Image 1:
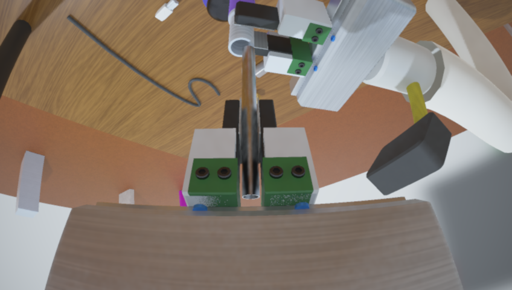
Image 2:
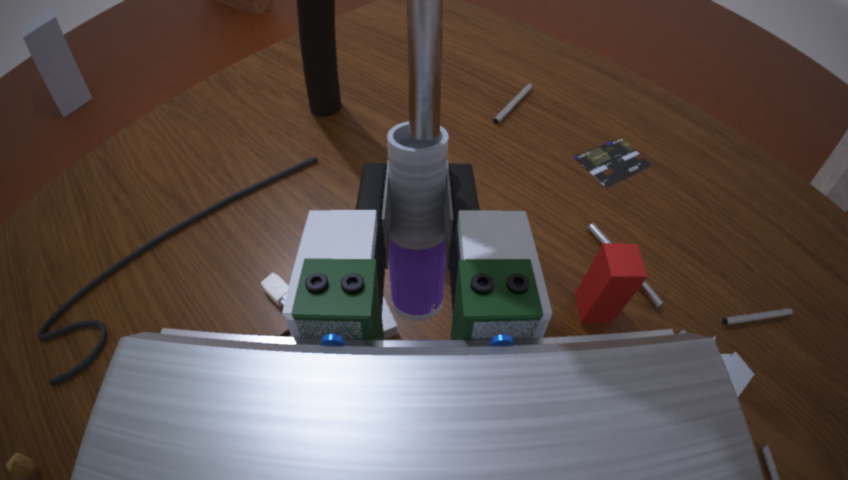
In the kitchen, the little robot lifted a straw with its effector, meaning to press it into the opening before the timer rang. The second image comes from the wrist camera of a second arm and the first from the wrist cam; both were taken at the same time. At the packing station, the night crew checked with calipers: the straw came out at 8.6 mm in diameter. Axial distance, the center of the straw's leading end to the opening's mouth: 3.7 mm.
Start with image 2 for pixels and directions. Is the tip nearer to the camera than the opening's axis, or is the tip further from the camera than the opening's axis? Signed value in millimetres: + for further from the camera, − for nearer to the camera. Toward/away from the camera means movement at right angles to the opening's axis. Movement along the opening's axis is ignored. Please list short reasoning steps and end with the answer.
Image 2: tip at [424, 132], opening at [417, 135]
Image 1: tip at [248, 50], opening at [241, 47]
Let g be the gap along the axis, d the offset away from image 2's camera, and s the offset to the right in image 2
s ≈ 1.9 mm
In image 2 it looks 0.9 mm out along the axis: 0.86 g + 0.5 d = 0.9
In image 1 it looks 4.9 mm across the axis (right is positive): -0.99 d + 0.17 s = 4.9
Solving: g = 3.7 mm, d = -4.6 mm
=> -4.6
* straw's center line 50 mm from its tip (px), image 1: [249, 110]
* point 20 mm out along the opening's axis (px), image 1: [240, 68]
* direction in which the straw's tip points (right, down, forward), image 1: [-0.03, -0.90, 0.44]
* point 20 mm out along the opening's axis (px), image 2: [418, 72]
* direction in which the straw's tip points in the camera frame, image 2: [0.00, 0.71, 0.70]
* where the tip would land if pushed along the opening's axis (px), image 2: [424, 143]
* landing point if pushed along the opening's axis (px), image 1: [248, 46]
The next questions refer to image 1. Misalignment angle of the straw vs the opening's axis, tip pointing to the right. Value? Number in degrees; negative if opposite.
0
